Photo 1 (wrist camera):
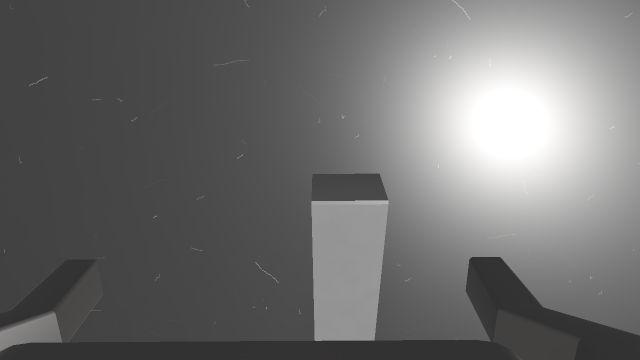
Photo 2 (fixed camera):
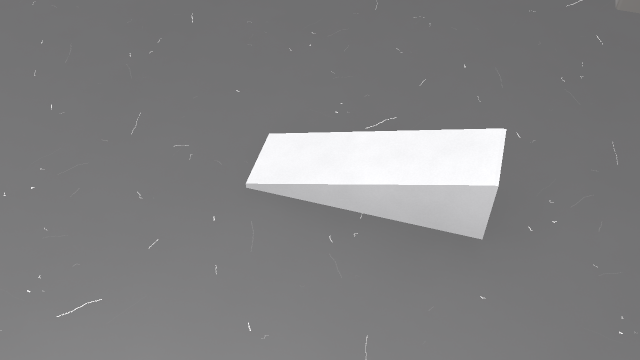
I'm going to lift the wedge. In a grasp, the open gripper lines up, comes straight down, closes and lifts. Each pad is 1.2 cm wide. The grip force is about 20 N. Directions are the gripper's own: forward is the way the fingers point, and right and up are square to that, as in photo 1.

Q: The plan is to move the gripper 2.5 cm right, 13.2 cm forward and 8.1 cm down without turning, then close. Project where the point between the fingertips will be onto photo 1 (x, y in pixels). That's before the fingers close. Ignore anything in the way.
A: (346, 273)

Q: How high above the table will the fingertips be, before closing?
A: 1.0 cm

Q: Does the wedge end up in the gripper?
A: Yes.

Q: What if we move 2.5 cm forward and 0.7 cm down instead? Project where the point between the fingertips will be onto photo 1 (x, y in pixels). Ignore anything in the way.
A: (289, 254)

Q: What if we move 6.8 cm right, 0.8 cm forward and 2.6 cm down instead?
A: (510, 335)

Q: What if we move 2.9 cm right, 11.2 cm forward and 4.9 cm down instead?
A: (357, 242)
